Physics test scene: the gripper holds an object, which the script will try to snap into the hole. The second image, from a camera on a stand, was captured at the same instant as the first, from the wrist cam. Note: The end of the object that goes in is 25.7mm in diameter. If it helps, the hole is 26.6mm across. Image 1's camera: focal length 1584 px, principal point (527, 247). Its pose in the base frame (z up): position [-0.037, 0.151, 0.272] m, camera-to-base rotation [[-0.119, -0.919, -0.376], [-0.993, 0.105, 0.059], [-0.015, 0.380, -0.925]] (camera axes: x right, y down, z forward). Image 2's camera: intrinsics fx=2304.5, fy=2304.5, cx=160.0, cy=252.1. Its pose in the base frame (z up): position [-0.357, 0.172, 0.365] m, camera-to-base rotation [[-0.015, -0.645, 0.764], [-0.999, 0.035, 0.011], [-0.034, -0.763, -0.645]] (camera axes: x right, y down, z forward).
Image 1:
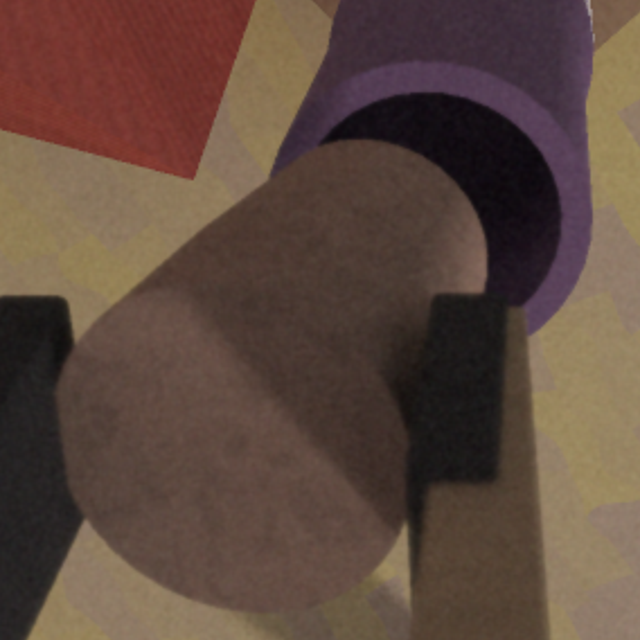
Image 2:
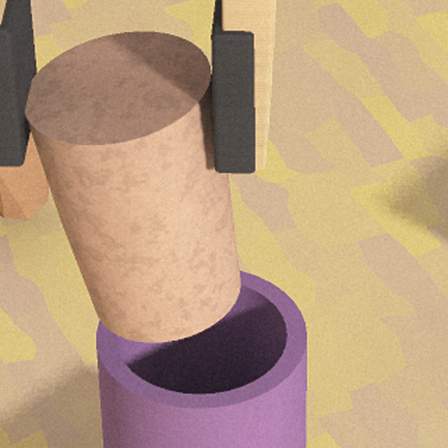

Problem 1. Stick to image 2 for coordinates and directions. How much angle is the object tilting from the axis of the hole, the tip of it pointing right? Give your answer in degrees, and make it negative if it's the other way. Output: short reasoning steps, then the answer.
Tip at (167, 292)
30 mm back along its center line: (129, 136)
If it were straight, that would be at (161, 136)
The difference has a component of 32.1 px left
At about 6.93 px/mm, that's 32.1 / 6.93 = 4.6 mm
Its rear end leans asin(4.6 / 30) = 9° that way, so its tip points right
Answer: 9
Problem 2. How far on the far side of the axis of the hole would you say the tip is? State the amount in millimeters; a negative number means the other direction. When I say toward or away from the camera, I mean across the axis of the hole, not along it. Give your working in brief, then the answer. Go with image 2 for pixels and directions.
Image 2: tip at (167, 292), hole at (201, 334)
Image 1: tip at (370, 252), hole at (429, 219)
Let g be the gap along the axis, d the offset away from image 2's camera, and s the offset to the right in image 2
s ≈ -4.9 mm
In image 2 it looks 6.6 mm out along the axis: 0.74 g + 0.67 d + 0.01 s = 6.6
In image 1 it looks 4.2 mm out along the axis: 0.37 g - 0.88 d - 0.3 s = 4.2
Solving: g = 8.5 mm, d = 0.5 mm
Answer: 0.5
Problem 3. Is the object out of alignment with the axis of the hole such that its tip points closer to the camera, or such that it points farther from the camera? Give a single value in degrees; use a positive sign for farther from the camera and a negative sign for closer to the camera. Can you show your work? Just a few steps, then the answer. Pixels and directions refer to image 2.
If it were straight, the object would be seen about 49° from end-on
It's seen about 51° from end-on
Its rear end leans 51 - 49 = 2° farther from the camera, so its tip points closer to the camera
Answer: -2
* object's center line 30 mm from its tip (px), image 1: (269, 398)
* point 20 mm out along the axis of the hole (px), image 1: (412, 302)
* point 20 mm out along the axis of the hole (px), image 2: (198, 235)
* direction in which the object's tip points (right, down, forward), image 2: [0.19, 0.76, 0.62]
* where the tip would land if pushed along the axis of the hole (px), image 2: (169, 333)
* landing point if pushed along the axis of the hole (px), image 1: (379, 220)
